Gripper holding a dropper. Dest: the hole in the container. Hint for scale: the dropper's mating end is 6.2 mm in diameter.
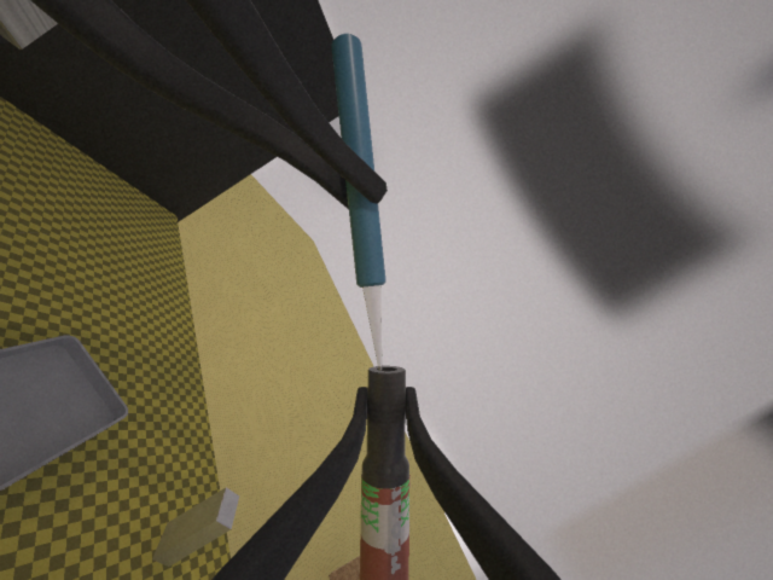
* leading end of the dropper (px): (380, 369)
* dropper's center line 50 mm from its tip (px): (364, 219)
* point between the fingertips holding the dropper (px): (372, 202)
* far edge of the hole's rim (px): (386, 367)
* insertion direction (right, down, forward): [-0.01, 1.00, -0.06]
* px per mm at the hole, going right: 2.8
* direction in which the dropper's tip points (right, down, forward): [0.10, 0.99, 0.02]
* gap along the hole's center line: 1.0 mm
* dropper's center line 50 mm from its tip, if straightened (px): (382, 221)
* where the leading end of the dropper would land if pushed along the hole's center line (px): (380, 372)
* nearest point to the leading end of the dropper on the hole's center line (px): (387, 366)

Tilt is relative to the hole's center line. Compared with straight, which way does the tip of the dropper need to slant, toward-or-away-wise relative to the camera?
Toward the camera

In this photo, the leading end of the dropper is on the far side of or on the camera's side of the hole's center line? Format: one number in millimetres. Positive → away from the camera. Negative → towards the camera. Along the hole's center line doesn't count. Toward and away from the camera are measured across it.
-6.3

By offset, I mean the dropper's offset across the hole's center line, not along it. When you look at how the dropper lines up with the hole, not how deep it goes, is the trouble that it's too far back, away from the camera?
No

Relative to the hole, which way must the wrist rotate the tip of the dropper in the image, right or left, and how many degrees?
Left, 6.7 degrees

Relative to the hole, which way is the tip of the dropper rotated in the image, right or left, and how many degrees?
Right, 6.7 degrees
